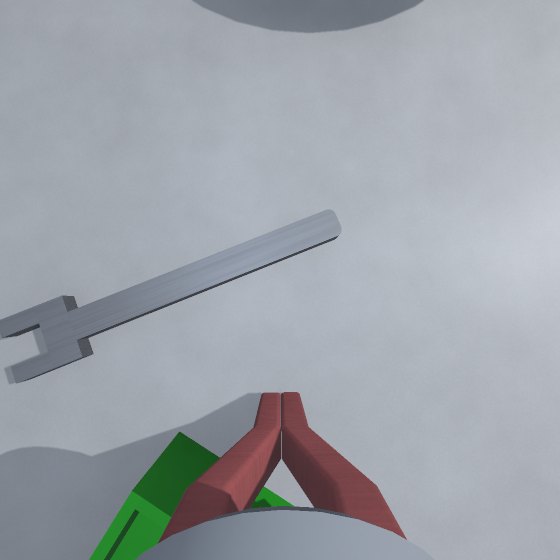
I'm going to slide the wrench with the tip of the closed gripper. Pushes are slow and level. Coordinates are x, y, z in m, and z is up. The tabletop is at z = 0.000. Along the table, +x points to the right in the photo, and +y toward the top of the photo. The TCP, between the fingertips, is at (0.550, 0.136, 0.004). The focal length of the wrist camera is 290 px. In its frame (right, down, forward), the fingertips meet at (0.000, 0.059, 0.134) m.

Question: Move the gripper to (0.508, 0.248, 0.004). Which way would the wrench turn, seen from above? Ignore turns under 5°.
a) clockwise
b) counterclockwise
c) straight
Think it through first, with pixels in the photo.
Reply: The push goes from (280, 408) to (196, 175).
In the photo, it goes mostly up.
The center of mass is at (163, 291).
The push's line passes right of the center of mass.
Pushing up, right of the center of mass, turns it counterclockwise.
Answer: b
